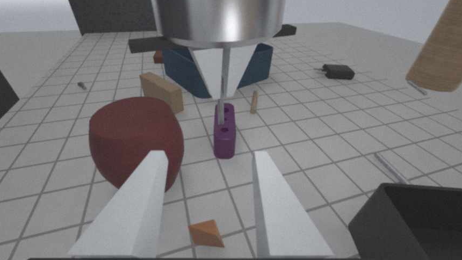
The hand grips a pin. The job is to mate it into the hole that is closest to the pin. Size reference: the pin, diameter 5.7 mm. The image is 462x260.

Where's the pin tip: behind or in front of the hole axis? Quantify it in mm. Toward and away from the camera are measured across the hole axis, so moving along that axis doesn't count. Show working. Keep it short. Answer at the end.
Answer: Tip at [221, 124], hole at [224, 129]
Gap along the axis ≈ 4.2 mm
Pushed straight in, it lands at [221, 128]
Its miss has a component of 1.2 px away from the viewer
Scale that way ≈ 0.62 px/mm
Offset = 1.2 / 0.62 = 1.9 mm
So: 1.9 mm behind
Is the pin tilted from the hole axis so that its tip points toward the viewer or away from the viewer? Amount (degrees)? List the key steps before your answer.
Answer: Tip at [221, 124]
30 mm back along its center line: [220, 97]
If it were straight, that would be at [221, 97]
The difference has a component of 0.3 px toward the viewer
At about 0.55 px/mm, that's 0.3 / 0.55 = 0.5 mm
Its tail end leans asin(0.5 / 30) = 1° that way, so its tip points away from the viewer
So: 1° away
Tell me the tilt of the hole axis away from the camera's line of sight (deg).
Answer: 52
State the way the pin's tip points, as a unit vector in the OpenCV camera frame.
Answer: [0.01, 0.78, 0.62]
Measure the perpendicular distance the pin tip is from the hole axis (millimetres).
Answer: 4.0
